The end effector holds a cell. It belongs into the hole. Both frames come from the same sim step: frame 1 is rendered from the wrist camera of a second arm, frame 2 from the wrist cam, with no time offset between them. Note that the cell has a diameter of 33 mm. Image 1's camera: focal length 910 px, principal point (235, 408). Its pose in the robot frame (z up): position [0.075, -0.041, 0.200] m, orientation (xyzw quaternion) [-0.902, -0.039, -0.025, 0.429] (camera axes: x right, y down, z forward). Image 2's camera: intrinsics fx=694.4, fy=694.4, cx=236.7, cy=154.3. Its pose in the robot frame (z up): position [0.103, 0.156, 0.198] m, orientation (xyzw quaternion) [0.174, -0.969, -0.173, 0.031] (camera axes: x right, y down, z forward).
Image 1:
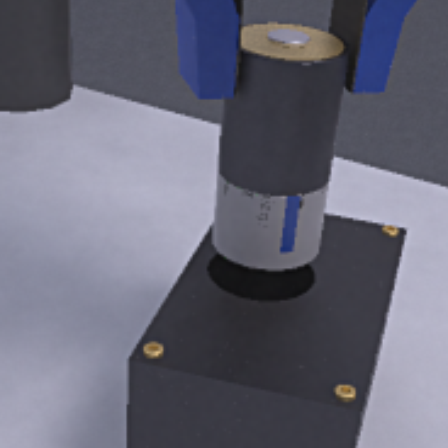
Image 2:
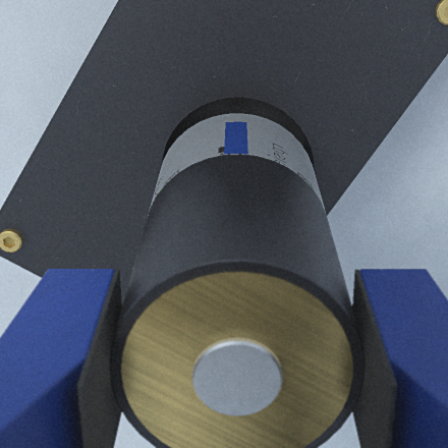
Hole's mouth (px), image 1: (261, 271)
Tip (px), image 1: (265, 243)
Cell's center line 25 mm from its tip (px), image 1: (274, 167)
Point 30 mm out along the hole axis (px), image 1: (271, 184)
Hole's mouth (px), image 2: (237, 170)
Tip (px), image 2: (236, 187)
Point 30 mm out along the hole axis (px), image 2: (238, 230)
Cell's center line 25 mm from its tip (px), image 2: (237, 243)
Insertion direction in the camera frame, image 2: [0.00, -0.35, 0.94]
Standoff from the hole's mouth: 10.4 mm
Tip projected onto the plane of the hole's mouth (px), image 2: (236, 169)
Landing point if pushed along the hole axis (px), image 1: (262, 272)

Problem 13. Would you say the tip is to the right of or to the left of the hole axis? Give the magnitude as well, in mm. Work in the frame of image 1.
0.3 mm right
